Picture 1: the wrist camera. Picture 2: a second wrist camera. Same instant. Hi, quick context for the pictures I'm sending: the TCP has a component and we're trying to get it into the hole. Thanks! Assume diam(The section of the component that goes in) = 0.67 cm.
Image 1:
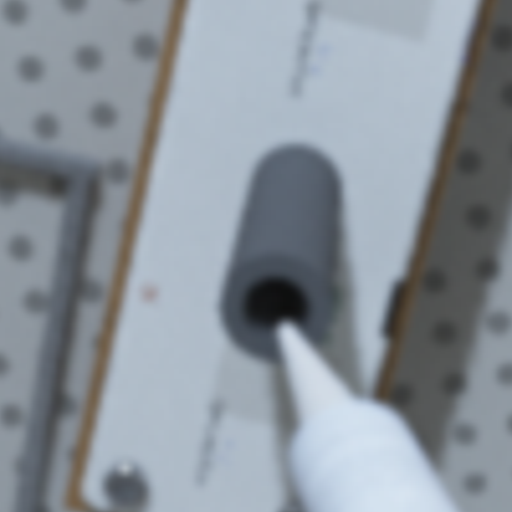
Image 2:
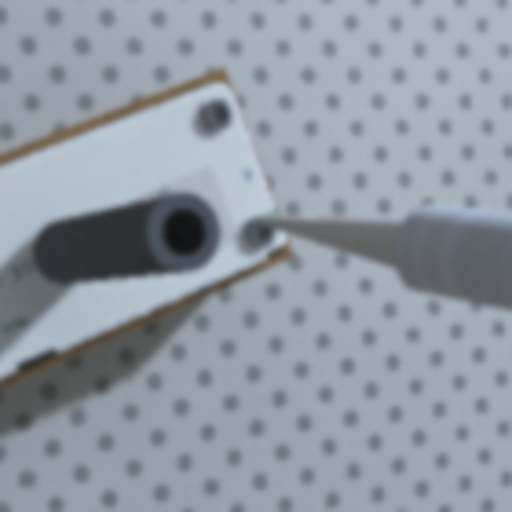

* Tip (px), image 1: (285, 330)
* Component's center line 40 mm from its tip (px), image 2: (464, 254)
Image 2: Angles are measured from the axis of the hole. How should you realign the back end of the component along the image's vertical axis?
Tilt it up
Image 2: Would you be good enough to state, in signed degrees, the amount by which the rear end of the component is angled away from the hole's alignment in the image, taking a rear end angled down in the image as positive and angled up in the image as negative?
+11°
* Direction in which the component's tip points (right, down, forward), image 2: [-0.47, -0.16, 0.87]
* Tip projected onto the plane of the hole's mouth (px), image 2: (207, 229)
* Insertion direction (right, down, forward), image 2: [-0.37, 0.00, 0.93]
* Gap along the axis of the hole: 18 mm
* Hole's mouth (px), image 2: (184, 232)
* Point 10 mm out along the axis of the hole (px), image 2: (214, 227)
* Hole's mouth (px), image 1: (276, 309)
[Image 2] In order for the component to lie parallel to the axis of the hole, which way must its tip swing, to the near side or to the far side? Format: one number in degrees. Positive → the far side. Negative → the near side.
5
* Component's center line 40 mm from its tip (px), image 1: (367, 490)
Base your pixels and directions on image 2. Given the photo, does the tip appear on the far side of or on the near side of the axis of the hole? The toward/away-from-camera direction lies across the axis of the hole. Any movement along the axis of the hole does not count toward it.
Far side
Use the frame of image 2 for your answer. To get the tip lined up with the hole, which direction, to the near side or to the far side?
Near side
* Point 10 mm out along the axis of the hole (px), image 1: (271, 339)
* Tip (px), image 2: (263, 220)
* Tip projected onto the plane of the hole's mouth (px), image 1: (293, 278)
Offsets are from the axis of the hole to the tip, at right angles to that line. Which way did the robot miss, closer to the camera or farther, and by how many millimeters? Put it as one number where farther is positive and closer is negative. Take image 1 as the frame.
-4 mm
